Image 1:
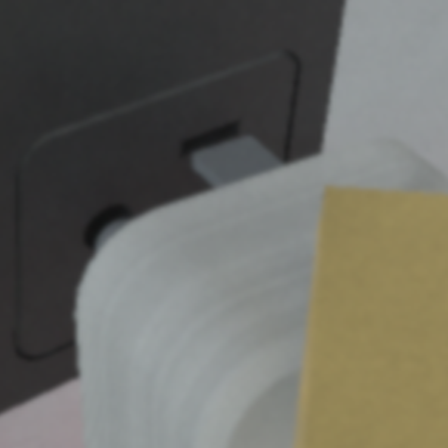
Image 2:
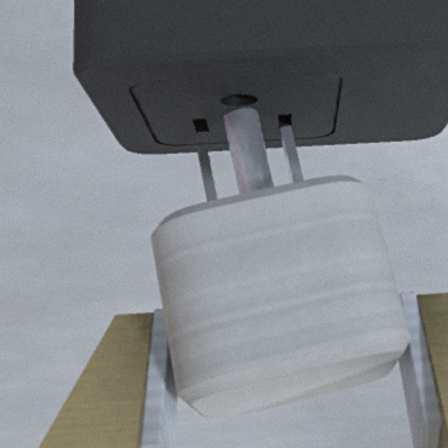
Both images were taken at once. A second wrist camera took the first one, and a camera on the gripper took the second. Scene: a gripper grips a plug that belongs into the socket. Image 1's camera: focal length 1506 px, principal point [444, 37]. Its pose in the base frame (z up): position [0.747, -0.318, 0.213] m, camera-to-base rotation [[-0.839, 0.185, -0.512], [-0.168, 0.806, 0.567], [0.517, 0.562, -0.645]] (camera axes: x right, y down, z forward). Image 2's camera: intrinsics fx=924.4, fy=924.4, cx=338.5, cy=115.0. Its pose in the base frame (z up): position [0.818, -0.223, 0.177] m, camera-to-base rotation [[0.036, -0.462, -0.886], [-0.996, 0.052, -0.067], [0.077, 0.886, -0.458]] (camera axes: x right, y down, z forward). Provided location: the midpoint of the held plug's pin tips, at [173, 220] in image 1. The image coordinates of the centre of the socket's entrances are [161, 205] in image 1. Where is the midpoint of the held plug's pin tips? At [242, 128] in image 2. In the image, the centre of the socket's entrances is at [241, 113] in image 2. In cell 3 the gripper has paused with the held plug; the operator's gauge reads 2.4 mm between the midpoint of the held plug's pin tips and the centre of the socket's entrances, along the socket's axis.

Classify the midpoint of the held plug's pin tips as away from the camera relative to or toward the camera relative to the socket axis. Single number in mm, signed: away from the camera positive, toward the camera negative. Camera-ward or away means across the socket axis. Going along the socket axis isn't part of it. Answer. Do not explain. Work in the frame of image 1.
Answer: -0.2

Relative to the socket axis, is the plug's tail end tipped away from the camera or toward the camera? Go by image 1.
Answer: Toward

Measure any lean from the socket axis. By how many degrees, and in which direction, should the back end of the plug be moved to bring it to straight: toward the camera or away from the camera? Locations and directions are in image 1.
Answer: 10.8°, away from the camera
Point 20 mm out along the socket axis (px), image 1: [283, 335]
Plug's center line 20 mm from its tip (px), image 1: [283, 332]
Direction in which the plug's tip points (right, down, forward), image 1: [-0.60, -0.41, 0.69]
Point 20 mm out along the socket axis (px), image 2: [246, 249]
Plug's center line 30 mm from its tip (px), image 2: [286, 331]
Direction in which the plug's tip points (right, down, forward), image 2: [-0.24, -0.90, 0.37]
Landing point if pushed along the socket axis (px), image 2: [241, 112]
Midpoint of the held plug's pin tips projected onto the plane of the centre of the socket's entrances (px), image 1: [159, 205]
